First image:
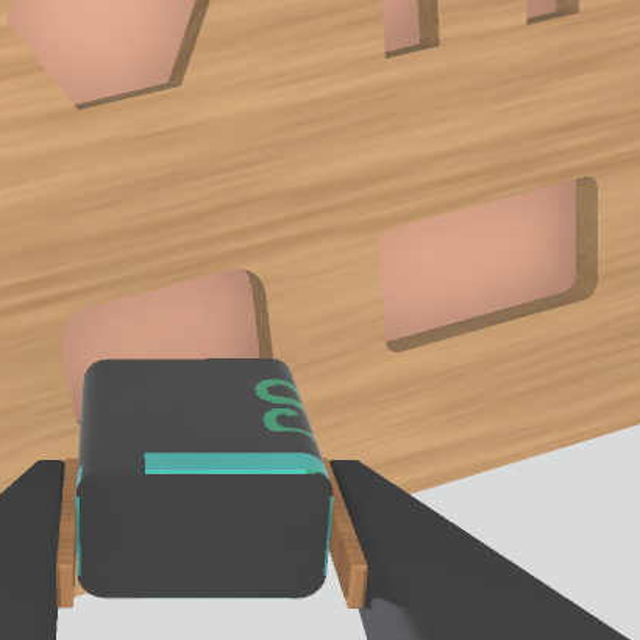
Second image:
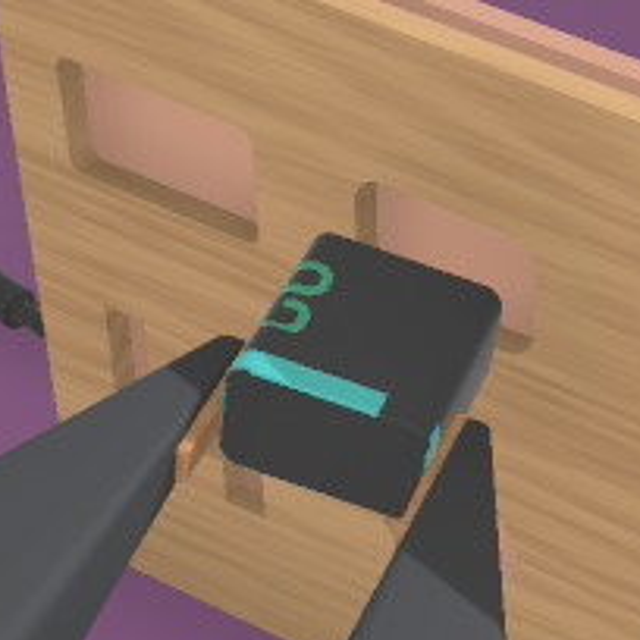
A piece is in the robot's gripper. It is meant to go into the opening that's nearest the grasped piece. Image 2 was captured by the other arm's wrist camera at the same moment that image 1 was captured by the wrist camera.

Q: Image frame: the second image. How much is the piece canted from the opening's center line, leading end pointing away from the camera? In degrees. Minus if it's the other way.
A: 12
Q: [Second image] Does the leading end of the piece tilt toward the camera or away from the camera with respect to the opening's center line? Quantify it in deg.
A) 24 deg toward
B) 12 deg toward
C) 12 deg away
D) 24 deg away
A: C
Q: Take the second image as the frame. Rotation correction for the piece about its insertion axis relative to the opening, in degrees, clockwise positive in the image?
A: -9
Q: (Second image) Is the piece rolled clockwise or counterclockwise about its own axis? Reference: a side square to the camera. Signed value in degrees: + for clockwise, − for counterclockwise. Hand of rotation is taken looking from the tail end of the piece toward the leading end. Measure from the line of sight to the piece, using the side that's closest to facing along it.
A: -16
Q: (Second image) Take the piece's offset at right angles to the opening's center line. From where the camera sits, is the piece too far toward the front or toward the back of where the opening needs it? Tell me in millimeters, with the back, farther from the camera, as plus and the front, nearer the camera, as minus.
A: -5 mm
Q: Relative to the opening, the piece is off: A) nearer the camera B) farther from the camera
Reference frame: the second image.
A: A
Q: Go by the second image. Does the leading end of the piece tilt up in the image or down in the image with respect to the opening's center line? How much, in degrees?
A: 13 deg up
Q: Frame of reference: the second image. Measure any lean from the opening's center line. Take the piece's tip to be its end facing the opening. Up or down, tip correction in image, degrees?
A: Down 13°
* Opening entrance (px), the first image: (170, 353)
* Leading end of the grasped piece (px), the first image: (186, 414)
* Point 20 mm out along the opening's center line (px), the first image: (224, 397)
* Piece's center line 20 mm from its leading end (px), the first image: (195, 482)
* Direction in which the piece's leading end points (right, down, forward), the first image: [0.04, -0.44, 0.90]
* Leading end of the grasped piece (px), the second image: (403, 305)
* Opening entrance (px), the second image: (443, 268)
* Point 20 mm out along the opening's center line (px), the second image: (359, 334)
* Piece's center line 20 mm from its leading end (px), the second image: (355, 388)
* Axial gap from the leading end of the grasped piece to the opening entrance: 15 mm
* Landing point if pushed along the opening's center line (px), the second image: (464, 257)
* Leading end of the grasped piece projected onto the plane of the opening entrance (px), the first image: (150, 380)
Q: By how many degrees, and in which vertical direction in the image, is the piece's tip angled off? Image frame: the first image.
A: 4° up
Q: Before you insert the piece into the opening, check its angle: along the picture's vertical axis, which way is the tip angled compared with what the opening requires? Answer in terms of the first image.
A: Up
